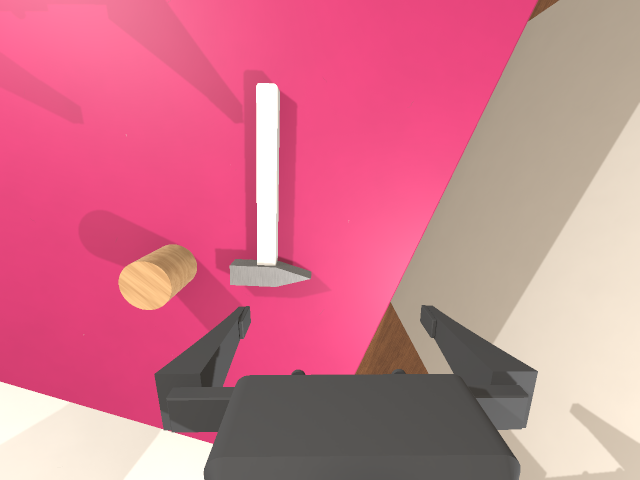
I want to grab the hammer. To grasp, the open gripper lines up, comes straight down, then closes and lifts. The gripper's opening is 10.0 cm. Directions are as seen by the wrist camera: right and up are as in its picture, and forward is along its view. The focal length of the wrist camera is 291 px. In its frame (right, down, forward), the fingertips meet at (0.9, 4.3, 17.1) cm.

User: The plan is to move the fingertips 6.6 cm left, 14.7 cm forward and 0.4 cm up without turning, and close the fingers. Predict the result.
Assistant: It's held firmly, and lifts cleanly.

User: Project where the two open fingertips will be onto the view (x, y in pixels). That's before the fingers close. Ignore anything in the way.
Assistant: (221, 275) and (313, 275)

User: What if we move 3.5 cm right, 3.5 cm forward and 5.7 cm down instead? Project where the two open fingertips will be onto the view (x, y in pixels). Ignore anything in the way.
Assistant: (311, 381) and (451, 380)

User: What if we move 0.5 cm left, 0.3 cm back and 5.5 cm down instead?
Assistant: (240, 409) and (412, 408)
